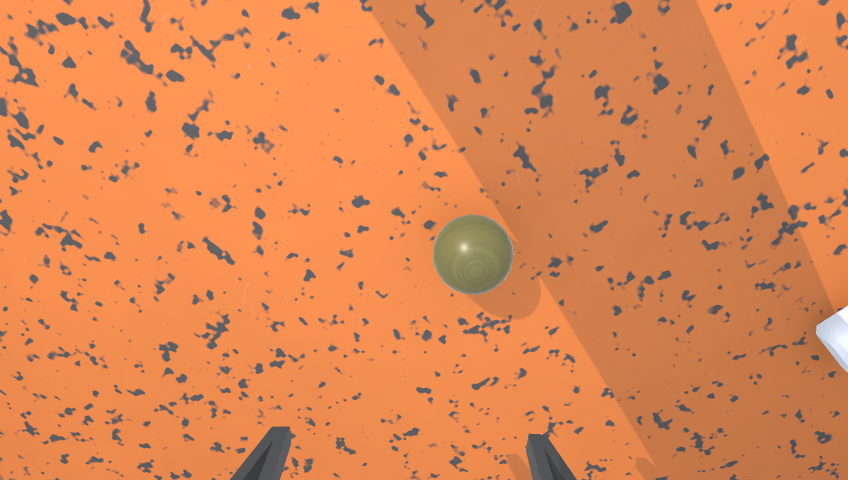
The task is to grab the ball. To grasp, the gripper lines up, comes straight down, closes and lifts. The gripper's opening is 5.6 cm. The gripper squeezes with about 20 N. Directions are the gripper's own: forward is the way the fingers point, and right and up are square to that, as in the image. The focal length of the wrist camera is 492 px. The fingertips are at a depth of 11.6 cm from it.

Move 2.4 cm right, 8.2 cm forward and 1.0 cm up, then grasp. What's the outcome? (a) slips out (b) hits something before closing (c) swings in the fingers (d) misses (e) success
e

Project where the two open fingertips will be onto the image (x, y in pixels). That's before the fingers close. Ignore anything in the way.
[404, 257] and [550, 262]
